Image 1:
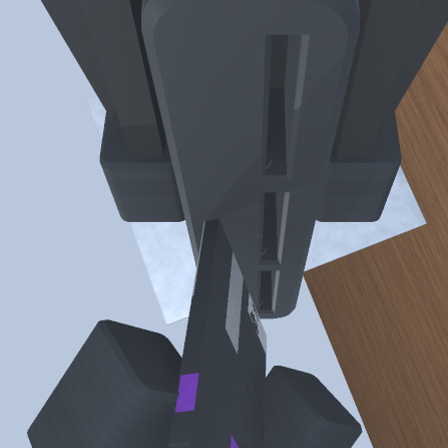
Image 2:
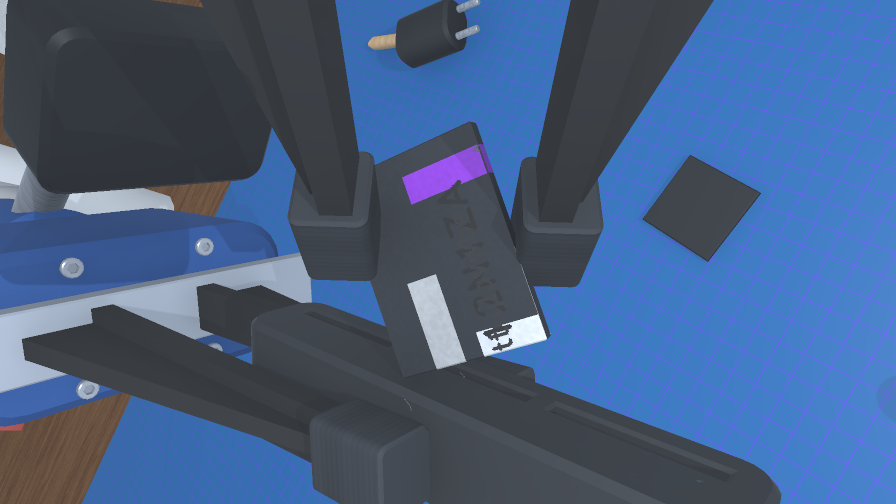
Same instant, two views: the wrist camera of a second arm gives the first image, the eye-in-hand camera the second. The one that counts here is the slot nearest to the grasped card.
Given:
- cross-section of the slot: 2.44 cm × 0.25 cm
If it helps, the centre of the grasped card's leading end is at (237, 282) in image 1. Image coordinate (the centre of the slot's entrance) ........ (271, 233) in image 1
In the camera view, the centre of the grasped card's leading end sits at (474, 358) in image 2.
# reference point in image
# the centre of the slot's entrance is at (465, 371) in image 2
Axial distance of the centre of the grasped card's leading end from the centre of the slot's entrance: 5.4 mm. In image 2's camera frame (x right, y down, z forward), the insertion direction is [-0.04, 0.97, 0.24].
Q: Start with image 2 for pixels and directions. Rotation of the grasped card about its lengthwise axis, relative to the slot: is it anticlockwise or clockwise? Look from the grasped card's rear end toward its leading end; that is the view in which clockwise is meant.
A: Anticlockwise
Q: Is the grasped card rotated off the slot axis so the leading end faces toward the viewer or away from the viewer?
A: Toward
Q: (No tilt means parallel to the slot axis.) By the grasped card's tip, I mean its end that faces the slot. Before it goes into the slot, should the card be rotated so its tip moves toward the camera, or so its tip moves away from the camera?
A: It should be rotated so its tip moves away from the camera.
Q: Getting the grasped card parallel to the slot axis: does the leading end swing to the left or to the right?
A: Left
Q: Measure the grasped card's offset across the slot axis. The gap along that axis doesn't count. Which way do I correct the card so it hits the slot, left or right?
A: left
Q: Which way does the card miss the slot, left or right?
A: right
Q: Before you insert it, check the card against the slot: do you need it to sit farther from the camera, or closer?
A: Farther
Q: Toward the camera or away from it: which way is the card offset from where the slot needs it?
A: Toward
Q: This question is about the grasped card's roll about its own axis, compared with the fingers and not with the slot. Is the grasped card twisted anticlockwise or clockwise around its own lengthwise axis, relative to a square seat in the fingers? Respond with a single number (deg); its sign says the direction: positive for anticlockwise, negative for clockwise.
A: -26.5
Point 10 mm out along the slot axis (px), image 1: (273, 303)
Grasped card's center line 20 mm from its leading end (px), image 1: (227, 405)
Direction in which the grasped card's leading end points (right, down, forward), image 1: [0.04, -0.61, 0.79]
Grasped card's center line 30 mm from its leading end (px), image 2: (407, 166)
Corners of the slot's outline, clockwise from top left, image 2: (404, 352), (414, 348), (534, 394), (524, 399)
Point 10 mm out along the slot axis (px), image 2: (468, 312)
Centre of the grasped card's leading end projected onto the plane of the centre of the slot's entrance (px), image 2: (472, 392)
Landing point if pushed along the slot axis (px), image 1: (238, 246)
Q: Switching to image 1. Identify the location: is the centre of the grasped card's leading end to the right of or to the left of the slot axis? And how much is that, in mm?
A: Left, 4.8 mm
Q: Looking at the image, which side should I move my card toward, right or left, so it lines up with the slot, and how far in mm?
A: Right, 4.8 mm
